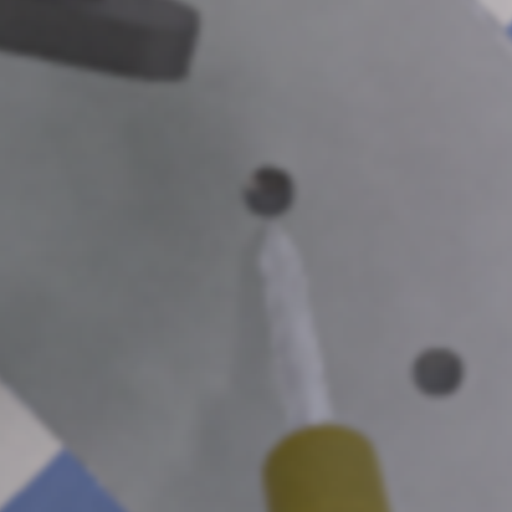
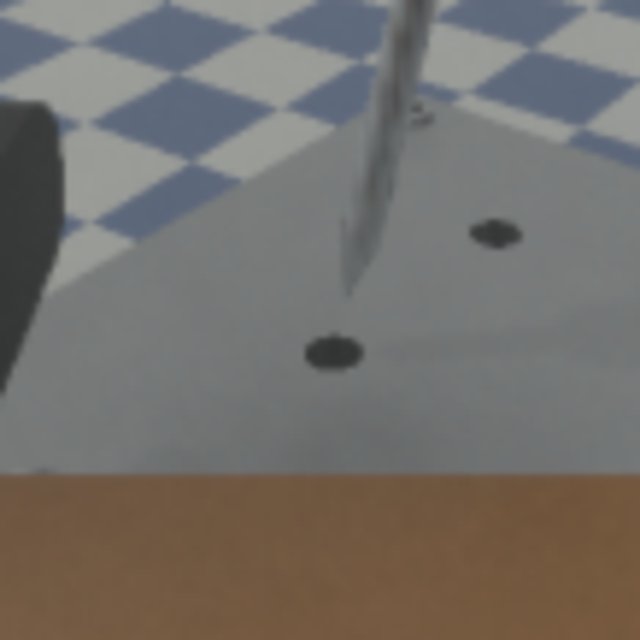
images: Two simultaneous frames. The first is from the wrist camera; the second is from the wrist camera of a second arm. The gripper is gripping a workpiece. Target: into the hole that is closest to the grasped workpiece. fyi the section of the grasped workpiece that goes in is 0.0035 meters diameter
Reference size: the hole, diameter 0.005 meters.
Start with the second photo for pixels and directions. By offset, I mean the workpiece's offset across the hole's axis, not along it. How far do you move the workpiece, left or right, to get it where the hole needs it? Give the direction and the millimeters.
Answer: 1 mm left
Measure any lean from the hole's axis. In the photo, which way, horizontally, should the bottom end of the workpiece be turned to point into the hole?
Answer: Right
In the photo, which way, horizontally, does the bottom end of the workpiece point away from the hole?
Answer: Left
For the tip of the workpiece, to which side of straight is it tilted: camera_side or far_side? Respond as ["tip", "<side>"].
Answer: ["tip", "camera_side"]
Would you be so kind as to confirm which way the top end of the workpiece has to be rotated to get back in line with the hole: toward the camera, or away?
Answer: Toward
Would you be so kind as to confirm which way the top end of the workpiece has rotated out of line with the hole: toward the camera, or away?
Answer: Away
